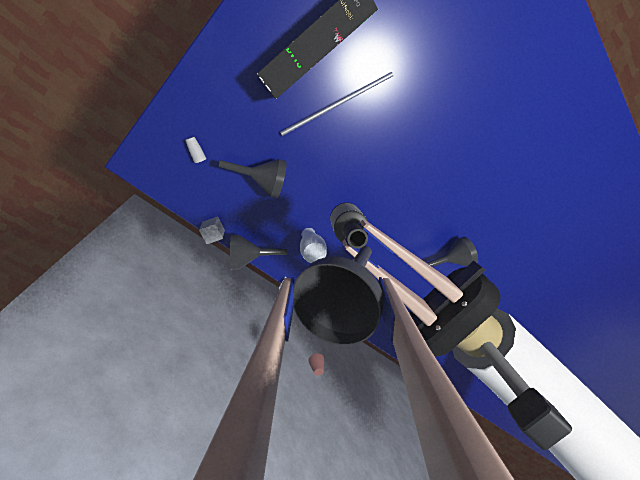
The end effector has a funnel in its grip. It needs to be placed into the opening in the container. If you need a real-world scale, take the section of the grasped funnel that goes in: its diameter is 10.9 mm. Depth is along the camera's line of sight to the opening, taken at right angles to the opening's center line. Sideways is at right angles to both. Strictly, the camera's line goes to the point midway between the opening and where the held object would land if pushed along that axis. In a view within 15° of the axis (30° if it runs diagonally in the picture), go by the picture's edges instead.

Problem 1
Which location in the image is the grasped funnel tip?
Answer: (366, 251)
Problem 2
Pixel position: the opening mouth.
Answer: (357, 238)
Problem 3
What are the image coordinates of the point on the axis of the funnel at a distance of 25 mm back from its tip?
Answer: (358, 264)
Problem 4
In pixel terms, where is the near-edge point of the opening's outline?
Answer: (353, 232)
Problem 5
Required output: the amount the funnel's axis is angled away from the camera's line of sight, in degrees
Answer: 26
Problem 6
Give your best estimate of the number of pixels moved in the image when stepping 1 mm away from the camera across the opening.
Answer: 1.1
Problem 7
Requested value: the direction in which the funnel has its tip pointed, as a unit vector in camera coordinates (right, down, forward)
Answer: [0.35, -0.35, 0.87]
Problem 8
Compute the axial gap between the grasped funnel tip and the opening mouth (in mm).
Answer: 21.8
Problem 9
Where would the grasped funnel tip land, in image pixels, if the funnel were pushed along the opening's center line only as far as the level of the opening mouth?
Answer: (360, 242)
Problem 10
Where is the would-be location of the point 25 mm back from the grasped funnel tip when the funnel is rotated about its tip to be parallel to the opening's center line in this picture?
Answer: (373, 263)
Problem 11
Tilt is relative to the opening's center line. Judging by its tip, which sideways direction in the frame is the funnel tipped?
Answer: Right
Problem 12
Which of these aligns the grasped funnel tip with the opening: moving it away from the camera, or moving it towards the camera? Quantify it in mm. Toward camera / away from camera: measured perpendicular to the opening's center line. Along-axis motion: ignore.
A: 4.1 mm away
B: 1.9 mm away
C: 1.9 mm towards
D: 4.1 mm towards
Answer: D
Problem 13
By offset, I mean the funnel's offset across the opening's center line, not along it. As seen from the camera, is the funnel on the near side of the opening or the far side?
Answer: far
